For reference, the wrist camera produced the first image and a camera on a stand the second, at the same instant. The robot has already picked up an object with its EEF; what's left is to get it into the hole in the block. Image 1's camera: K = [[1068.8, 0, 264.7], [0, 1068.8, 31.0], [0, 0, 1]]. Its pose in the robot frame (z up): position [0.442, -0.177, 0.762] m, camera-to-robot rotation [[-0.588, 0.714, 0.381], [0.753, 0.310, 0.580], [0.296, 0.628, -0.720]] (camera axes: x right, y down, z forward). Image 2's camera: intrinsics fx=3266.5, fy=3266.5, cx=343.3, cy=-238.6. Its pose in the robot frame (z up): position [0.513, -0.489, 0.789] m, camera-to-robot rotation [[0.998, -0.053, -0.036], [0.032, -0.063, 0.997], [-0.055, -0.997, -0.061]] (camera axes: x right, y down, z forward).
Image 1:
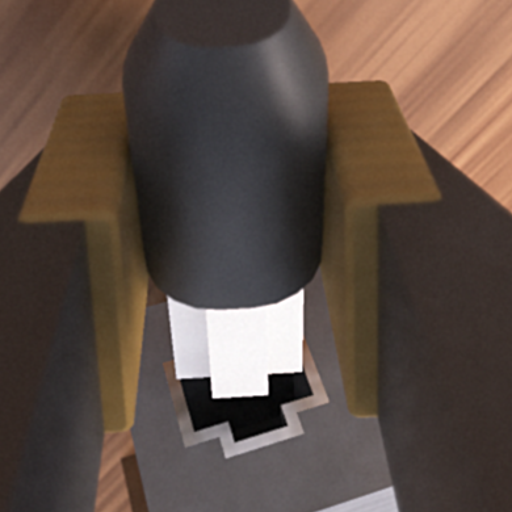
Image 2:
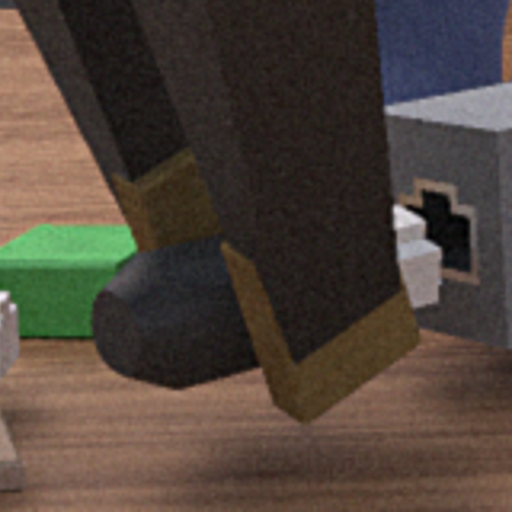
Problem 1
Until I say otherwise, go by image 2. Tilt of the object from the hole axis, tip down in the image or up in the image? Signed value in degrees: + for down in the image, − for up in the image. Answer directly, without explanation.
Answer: -1.3
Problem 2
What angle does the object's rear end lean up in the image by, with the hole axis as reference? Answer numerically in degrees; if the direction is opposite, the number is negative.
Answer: -1.3
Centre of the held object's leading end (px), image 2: (410, 256)
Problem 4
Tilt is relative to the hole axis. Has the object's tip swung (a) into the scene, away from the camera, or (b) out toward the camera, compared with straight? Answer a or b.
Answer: b
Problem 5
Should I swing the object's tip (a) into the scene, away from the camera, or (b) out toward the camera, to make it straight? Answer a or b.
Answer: a
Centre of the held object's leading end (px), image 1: (238, 346)
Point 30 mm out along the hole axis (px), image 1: (223, 181)
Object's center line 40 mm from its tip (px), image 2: (122, 331)
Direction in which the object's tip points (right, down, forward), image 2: [0.80, -0.12, 0.58]
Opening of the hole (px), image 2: (438, 238)
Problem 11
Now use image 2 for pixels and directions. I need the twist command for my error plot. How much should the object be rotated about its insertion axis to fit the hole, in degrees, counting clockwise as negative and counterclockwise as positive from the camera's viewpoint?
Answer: 13.8°
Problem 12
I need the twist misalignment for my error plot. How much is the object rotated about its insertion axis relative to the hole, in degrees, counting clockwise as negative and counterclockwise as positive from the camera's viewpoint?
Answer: -13.8°
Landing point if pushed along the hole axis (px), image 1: (240, 370)
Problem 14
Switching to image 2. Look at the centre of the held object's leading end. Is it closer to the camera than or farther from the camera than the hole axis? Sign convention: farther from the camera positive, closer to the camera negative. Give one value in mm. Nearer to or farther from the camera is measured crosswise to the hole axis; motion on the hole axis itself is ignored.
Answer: 0.4
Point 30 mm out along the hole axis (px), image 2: (234, 284)
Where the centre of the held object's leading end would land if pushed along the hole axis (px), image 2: (438, 250)
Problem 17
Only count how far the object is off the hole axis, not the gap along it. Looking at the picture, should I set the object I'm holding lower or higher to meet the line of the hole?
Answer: higher
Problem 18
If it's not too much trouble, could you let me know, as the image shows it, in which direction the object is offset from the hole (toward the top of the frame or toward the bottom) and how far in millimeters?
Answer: Toward the bottom of the frame, 1.3 mm
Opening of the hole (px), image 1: (244, 382)
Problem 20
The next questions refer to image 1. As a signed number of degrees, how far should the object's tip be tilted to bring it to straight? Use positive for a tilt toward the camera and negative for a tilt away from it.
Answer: -2.5°
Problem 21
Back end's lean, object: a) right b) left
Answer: a
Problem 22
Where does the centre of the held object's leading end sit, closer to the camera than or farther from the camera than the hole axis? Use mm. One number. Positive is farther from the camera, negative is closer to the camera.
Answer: 1.4
